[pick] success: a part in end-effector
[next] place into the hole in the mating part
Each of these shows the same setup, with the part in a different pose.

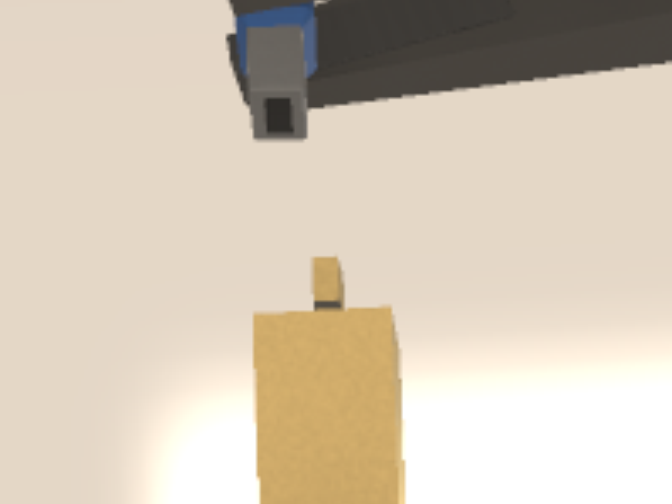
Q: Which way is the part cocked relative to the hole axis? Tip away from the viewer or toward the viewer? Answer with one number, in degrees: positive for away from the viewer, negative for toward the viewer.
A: -11
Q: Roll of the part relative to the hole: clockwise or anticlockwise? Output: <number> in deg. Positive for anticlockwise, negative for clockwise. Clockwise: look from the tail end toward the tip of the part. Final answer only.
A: 5
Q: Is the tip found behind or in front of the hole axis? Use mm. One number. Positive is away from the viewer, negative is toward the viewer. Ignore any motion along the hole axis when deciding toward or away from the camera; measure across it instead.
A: -4.7
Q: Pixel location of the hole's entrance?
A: [278, 116]

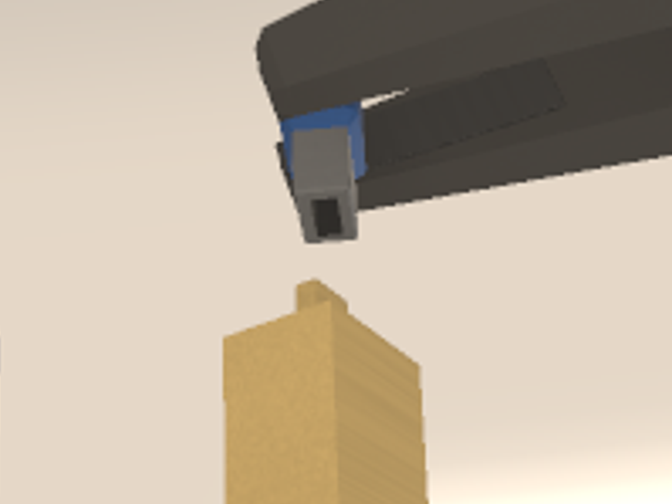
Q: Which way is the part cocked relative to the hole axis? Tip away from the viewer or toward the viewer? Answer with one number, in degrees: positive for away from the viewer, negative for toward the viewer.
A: -2
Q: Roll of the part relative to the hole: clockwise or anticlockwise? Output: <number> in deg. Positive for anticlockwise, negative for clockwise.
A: 27
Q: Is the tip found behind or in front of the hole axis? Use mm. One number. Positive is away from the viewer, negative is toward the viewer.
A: 3.6
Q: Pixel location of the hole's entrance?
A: [327, 217]

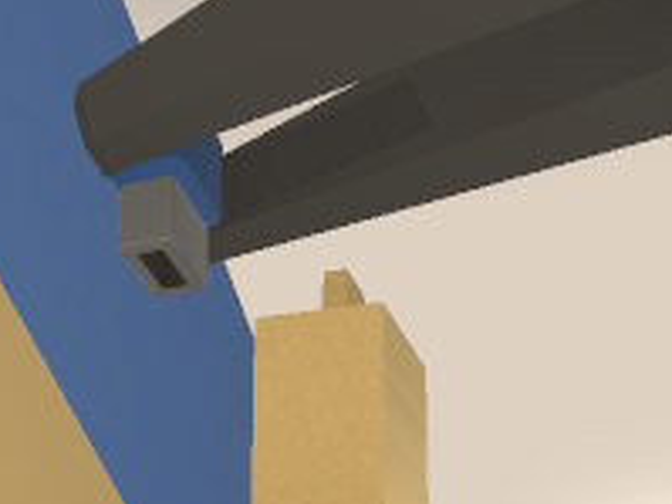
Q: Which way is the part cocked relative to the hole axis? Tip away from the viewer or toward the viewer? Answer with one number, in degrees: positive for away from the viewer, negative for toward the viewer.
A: -8
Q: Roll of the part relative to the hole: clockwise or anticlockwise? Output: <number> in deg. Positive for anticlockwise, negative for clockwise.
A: 0
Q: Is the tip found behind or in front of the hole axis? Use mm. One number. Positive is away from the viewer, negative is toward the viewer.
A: 0.8
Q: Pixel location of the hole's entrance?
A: [163, 269]

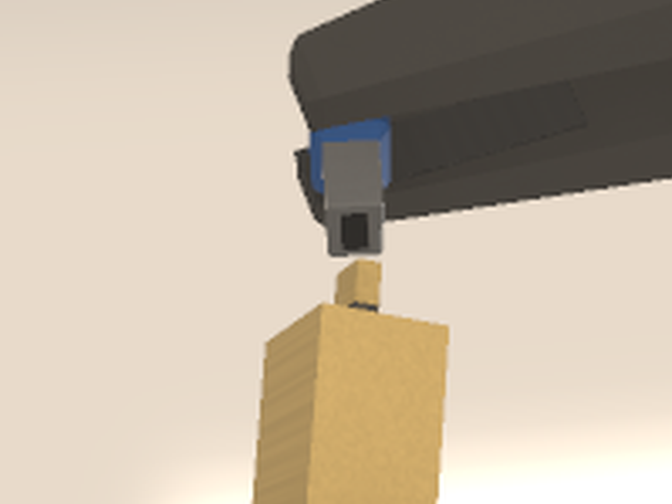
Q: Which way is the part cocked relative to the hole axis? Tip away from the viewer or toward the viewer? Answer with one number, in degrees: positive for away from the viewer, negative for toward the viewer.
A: -14
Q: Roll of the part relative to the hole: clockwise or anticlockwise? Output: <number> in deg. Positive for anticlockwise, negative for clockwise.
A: -22
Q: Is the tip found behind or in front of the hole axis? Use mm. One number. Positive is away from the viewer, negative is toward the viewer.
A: -2.6
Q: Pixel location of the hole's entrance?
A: [355, 232]

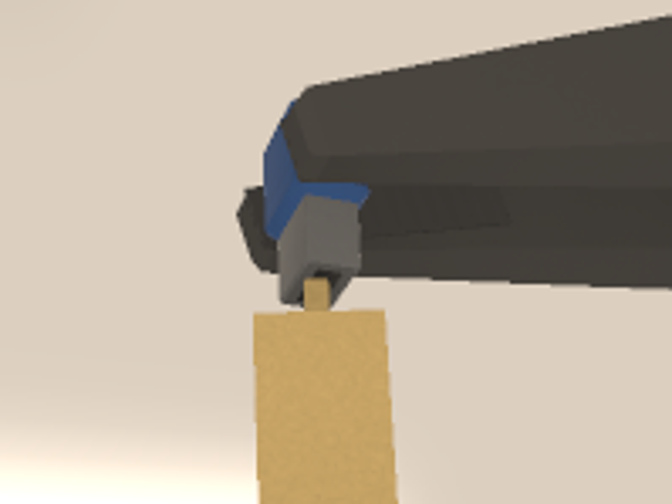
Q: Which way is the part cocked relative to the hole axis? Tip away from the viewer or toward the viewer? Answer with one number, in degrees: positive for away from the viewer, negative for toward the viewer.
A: 0
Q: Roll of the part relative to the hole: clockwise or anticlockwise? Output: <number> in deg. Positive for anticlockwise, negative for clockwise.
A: 19
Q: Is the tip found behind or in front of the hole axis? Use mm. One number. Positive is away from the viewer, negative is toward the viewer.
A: 1.5
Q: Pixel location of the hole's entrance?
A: [319, 286]

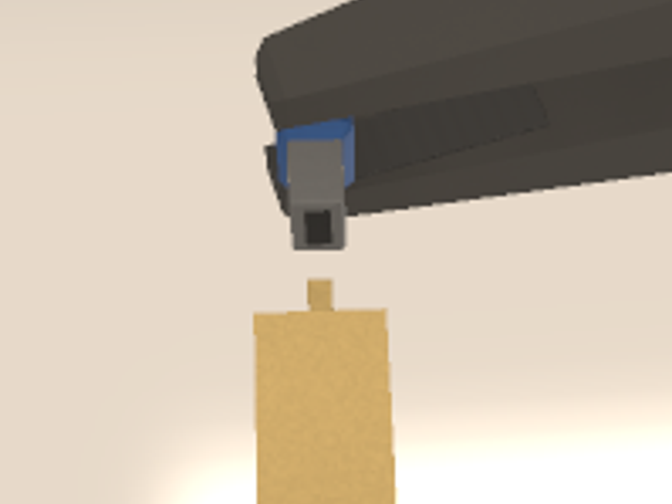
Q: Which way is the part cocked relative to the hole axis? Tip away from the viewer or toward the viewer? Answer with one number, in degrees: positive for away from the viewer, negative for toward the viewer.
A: 0
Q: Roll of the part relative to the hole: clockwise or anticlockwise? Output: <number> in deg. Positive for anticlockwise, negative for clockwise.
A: 0
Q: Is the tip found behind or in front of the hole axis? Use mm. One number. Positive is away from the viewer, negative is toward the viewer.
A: 0.0
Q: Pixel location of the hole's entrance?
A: [318, 227]

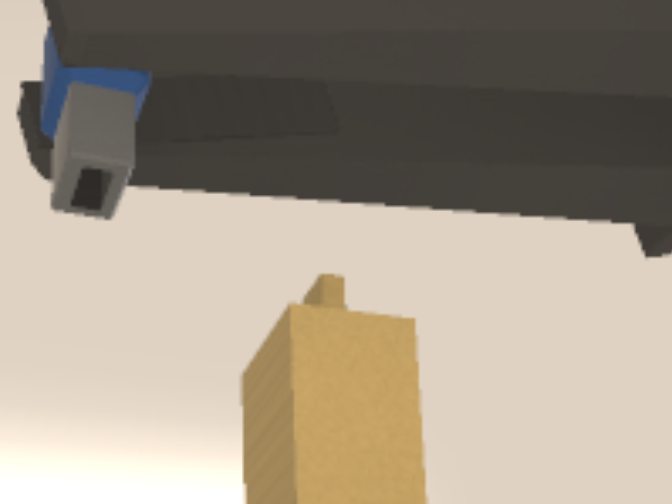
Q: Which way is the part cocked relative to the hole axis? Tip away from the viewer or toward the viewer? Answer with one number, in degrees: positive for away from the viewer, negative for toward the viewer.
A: -2
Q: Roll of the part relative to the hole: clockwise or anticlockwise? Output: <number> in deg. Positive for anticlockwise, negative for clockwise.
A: 1
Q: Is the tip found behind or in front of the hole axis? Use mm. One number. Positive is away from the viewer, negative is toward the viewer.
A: 20.0
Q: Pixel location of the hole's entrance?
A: [91, 189]

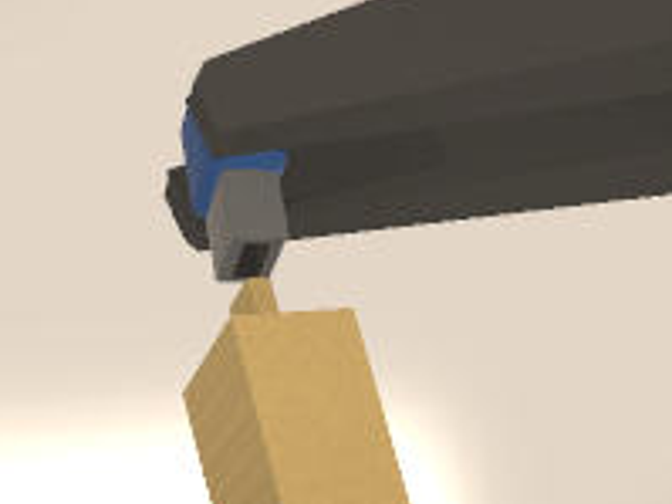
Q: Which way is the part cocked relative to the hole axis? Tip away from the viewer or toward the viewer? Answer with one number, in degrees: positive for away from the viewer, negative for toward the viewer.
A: -3
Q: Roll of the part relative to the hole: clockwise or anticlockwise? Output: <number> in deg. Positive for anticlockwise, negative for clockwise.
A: -6
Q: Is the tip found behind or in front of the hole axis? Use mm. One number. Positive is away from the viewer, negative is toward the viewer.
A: 1.1
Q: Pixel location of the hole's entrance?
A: [251, 260]
